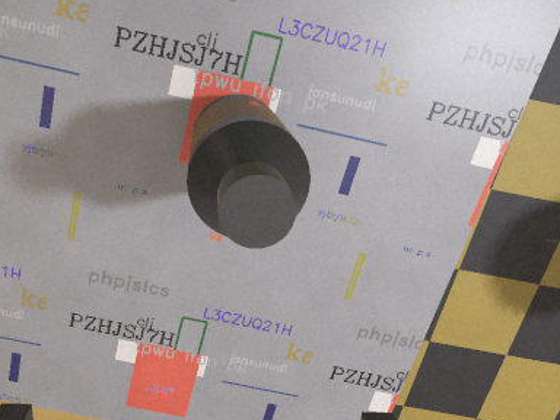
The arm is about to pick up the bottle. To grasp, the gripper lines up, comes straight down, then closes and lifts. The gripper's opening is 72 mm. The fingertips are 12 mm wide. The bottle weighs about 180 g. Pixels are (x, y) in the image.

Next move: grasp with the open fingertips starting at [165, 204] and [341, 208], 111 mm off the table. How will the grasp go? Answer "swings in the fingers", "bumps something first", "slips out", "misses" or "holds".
holds
